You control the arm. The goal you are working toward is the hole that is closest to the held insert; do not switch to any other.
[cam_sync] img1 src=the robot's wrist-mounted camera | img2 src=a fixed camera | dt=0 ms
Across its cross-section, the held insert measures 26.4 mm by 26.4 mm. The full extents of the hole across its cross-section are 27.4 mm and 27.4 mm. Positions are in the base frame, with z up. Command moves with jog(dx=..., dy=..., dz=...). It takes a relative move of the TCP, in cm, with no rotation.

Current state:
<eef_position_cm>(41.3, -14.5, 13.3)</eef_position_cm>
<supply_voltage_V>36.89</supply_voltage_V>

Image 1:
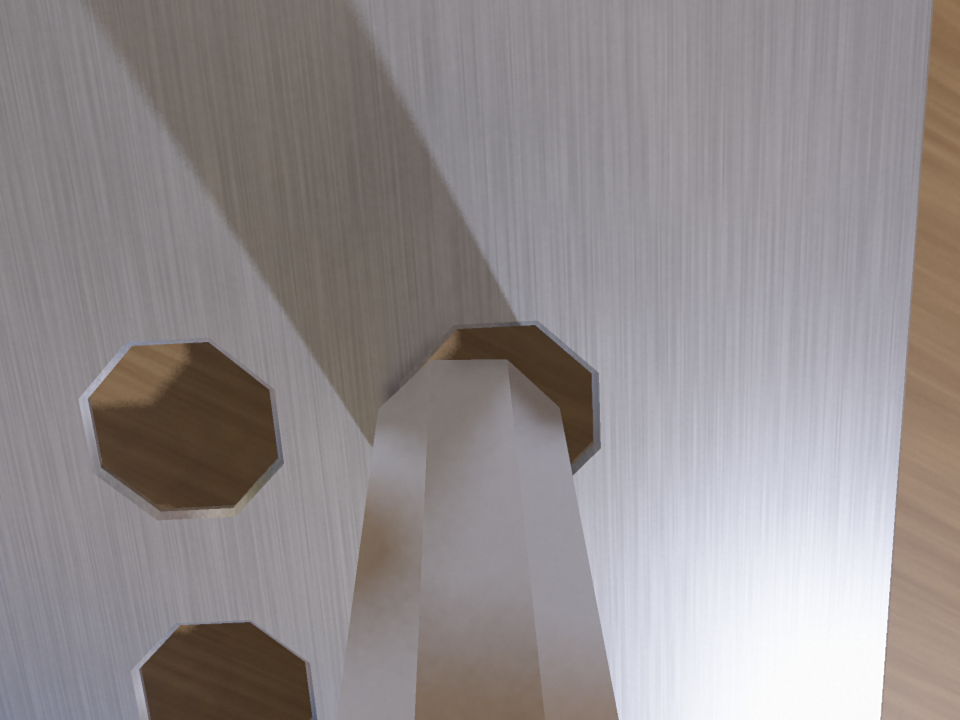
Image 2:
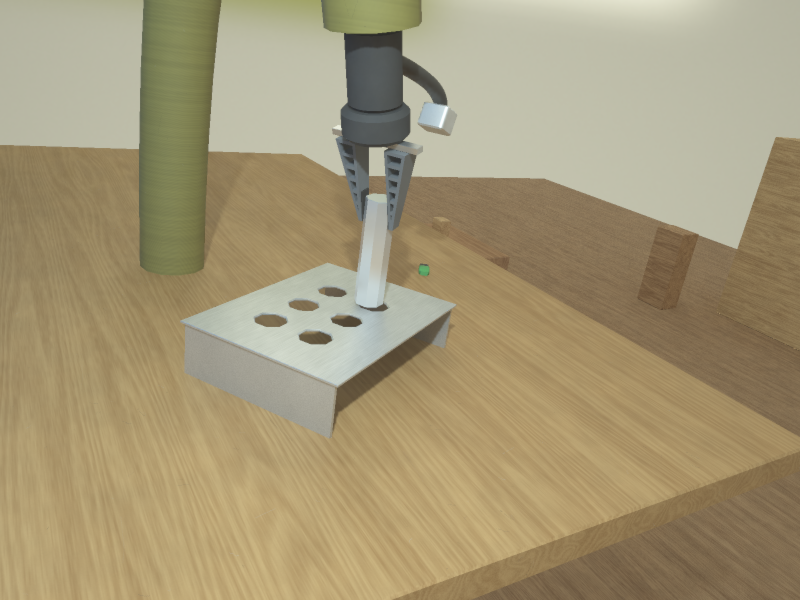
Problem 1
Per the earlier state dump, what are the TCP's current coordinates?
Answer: (41.3, -14.5, 13.3)

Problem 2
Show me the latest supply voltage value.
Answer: 36.89 V
